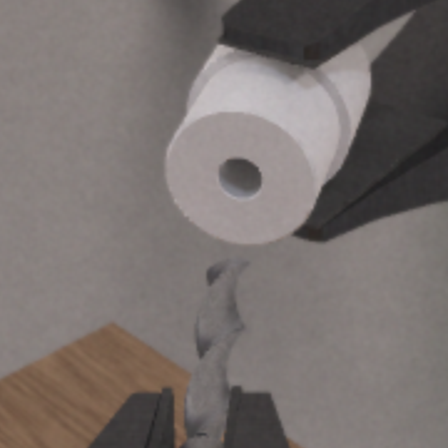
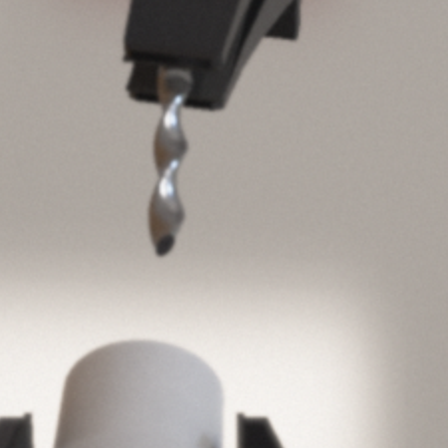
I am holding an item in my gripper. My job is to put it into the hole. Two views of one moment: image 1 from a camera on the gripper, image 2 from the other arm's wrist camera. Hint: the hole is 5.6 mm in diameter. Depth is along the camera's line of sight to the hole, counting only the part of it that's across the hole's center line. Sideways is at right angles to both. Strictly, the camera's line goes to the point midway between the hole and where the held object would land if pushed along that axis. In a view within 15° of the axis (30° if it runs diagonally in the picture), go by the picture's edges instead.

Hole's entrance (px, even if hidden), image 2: (143, 394)
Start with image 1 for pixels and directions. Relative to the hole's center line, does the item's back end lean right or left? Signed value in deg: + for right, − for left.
10
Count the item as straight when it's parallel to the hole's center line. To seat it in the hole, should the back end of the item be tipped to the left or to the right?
left
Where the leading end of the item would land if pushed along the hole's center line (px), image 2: (154, 369)
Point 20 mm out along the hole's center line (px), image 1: (195, 265)
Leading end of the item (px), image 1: (227, 268)
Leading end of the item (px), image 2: (164, 245)
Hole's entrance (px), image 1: (239, 179)
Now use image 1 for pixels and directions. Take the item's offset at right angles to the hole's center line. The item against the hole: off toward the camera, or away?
toward the camera
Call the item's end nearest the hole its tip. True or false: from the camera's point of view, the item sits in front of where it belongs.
True
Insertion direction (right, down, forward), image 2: [0.00, 0.59, -0.81]
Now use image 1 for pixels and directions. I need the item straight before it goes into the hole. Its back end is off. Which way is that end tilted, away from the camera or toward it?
Toward the camera.
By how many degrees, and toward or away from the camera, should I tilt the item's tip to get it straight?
5 degrees, toward the camera.
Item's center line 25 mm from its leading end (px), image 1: (210, 414)
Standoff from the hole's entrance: 22.1 mm
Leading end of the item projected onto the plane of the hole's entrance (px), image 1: (273, 171)
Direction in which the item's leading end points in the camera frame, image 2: [0.00, 0.73, -0.68]
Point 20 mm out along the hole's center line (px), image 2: (154, 280)
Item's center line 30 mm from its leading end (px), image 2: (174, 88)
